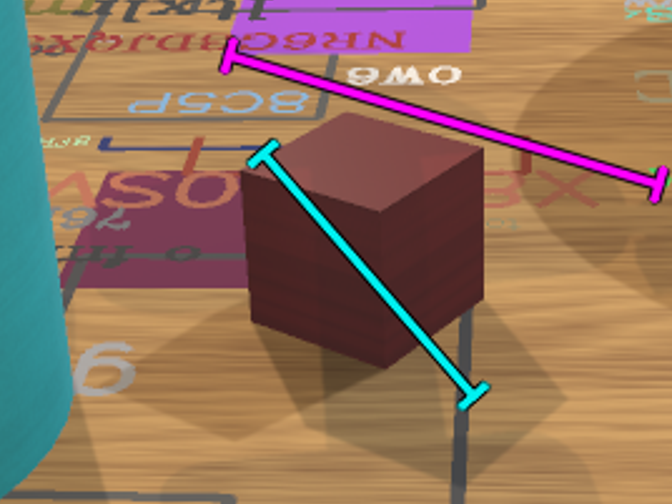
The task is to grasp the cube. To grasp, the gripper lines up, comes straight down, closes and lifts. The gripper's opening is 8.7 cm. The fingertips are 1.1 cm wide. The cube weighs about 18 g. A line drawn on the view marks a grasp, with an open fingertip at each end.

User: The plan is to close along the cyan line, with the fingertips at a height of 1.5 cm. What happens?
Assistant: It's held firmly, and lifts cleanly.
